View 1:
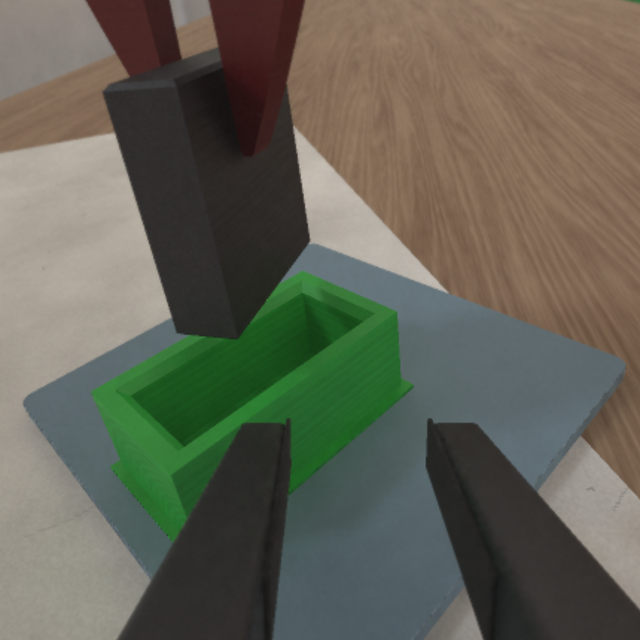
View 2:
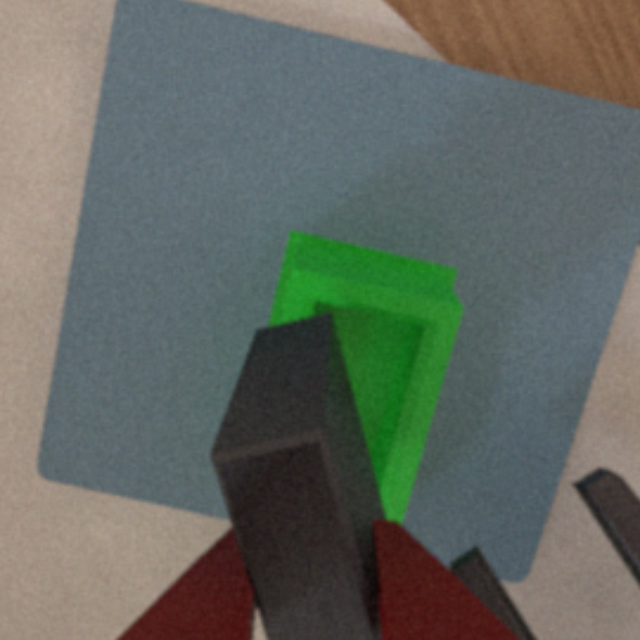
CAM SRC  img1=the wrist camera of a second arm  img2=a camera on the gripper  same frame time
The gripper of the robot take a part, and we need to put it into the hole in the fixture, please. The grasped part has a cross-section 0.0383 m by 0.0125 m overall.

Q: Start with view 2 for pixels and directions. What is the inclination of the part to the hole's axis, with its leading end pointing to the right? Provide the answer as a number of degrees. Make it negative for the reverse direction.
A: 1.2
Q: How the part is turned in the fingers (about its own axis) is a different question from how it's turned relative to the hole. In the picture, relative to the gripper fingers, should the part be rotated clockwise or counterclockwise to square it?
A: It should be rotated clockwise.
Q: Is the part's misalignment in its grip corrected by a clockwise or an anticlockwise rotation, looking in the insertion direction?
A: Clockwise
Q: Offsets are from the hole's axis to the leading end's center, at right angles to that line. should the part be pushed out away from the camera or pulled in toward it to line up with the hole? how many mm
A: pushed out away from the camera, 7 mm
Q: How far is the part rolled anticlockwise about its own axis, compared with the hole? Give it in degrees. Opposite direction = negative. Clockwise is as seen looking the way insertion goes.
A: 27.8
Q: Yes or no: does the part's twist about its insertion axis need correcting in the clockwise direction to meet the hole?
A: Yes
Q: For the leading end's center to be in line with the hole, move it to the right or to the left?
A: Right
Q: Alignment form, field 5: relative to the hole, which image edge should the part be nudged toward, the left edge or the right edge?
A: Right edge
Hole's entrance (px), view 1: (251, 349)
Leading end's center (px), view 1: (252, 285)
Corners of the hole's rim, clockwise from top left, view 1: (127, 388), (301, 286), (363, 314), (181, 439)
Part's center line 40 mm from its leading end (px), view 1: (208, 84)
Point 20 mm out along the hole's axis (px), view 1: (232, 265)
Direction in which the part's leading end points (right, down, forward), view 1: [0.12, 0.87, 0.49]
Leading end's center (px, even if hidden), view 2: (324, 426)
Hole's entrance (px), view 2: (340, 434)
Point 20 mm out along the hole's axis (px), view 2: (341, 493)
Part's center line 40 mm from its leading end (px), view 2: (313, 580)
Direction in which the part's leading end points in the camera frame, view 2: [0.04, -0.19, 0.98]
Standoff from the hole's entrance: 11 mm
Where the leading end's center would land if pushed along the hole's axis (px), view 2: (324, 399)
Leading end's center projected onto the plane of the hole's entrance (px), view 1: (261, 328)
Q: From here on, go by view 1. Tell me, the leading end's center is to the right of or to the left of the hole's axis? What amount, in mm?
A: Right, 3 mm
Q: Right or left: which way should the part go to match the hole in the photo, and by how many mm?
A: Left, 3 mm
